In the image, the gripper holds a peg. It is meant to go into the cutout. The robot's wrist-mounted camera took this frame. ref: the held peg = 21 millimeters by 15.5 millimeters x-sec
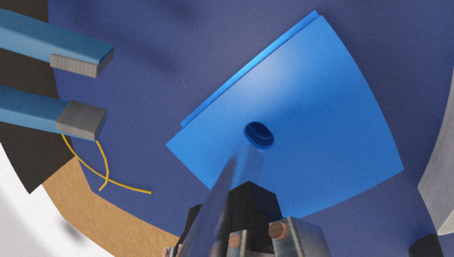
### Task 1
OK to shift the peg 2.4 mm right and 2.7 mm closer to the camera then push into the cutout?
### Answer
Yes. It's already straight, so go ahead.
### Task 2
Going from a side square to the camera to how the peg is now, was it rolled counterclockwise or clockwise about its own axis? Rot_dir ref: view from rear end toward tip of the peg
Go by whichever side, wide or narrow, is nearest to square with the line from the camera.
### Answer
clockwise
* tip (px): (247, 157)
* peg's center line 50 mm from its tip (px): (219, 231)
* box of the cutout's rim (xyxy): [243, 122, 273, 150]
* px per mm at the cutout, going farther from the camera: 1.4
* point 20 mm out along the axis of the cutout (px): (252, 155)
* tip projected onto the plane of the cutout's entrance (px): (254, 139)
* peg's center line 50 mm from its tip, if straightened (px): (217, 232)
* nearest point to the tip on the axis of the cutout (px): (252, 154)
